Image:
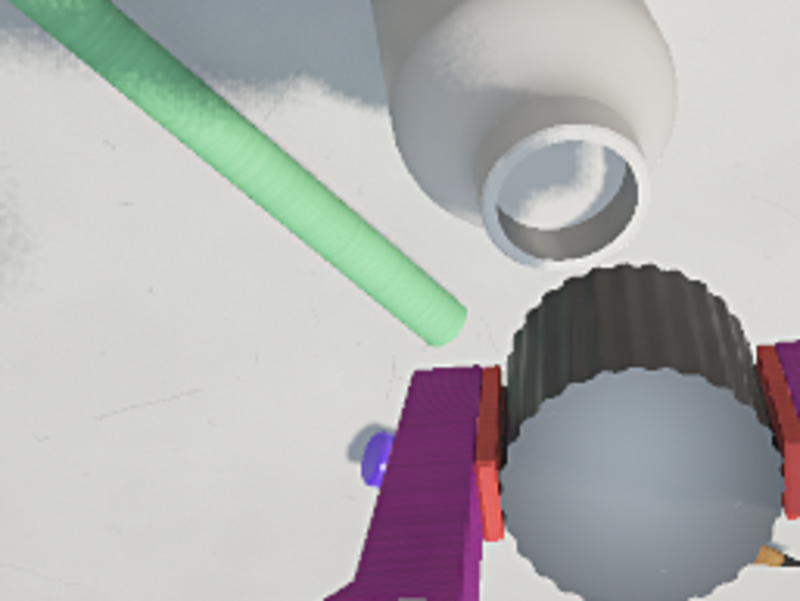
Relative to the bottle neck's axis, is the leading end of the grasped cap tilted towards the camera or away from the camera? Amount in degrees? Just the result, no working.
away, 14°
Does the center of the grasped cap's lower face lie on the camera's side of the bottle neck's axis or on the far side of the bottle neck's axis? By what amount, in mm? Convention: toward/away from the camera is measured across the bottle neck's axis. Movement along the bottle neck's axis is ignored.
far side, 0.9 mm
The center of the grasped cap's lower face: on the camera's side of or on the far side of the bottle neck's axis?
far side
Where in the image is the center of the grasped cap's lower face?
[629, 374]
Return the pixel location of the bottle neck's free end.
[568, 202]
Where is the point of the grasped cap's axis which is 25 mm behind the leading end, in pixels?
[640, 481]
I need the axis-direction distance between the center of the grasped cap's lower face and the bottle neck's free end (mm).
39.9 mm
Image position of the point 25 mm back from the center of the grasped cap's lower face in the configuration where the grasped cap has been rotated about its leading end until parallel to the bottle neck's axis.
[677, 515]
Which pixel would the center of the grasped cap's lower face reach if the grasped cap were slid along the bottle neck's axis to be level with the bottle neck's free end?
[571, 206]
